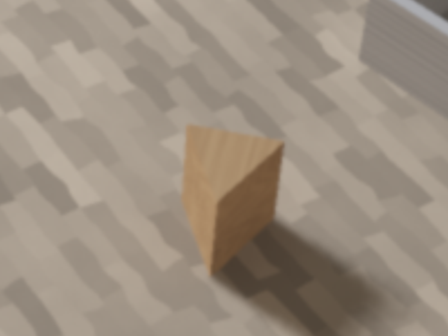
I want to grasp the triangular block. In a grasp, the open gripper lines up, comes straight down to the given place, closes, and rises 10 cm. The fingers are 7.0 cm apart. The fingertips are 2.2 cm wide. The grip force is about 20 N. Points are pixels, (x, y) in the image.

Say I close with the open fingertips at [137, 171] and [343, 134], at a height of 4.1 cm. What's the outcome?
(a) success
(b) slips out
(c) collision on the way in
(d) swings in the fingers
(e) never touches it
e
